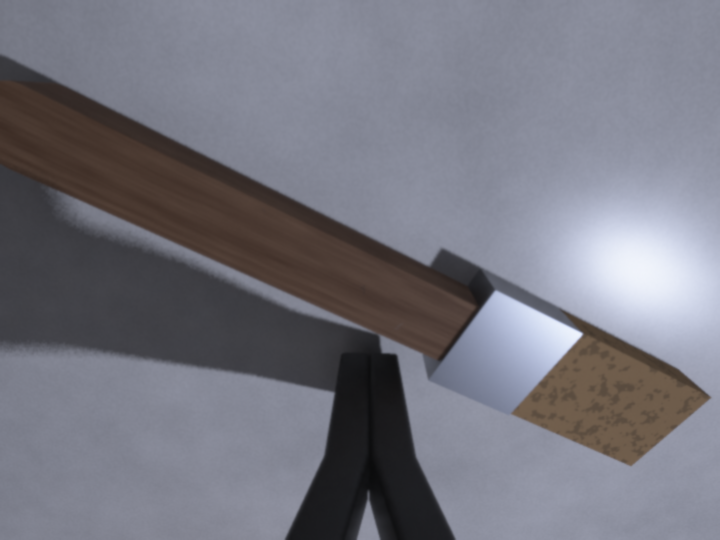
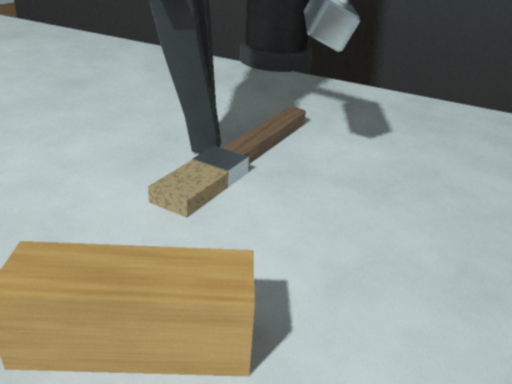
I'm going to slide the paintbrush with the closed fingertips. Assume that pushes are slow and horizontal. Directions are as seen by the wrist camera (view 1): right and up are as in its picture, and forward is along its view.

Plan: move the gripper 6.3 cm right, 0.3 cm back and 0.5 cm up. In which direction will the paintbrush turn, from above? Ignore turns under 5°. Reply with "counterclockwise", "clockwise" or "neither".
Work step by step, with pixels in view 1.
The push goes from [368, 378] to [592, 364].
In view 1, it goes mostly right.
The center of mass is at [422, 308]. Projected to the push's height, it's at [421, 304].
The push's line passes below the center of mass.
Pushing right, below the center of mass, turns it counterclockwise.
Answer: counterclockwise
